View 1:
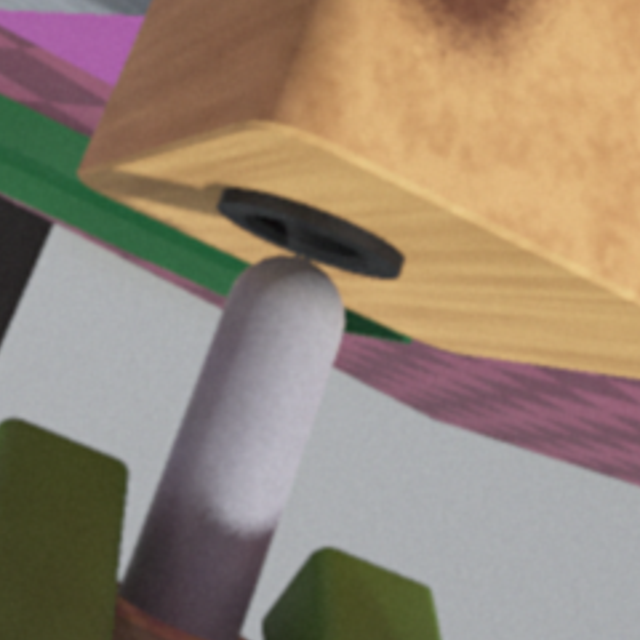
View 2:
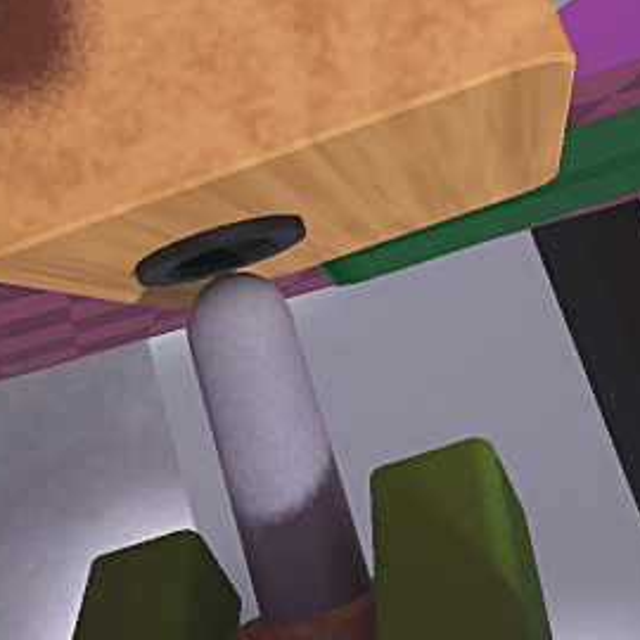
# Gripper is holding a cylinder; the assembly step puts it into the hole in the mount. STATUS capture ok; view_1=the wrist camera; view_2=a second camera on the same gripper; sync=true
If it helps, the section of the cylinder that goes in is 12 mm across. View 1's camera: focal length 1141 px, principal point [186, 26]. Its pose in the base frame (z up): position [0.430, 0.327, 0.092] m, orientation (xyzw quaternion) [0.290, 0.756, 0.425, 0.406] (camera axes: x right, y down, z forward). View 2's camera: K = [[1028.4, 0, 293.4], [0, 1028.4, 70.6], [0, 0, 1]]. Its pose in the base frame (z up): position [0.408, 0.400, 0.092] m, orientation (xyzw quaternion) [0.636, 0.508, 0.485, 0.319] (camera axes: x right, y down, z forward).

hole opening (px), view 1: [306, 241]
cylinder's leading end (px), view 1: [304, 260]
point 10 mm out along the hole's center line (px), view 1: [273, 334]
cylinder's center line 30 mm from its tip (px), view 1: [197, 558]
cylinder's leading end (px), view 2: [225, 275]
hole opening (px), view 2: [223, 258]
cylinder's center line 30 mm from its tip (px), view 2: [302, 550]
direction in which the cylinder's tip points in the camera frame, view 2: [-0.29, -0.90, 0.33]
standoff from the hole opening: 2 mm
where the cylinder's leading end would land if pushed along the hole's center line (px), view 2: [220, 257]
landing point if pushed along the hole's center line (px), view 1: [311, 241]
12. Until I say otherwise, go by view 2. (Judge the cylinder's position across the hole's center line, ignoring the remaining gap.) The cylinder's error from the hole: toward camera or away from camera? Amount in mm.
Toward camera, 1 mm.
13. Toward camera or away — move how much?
1 mm away from the camera.
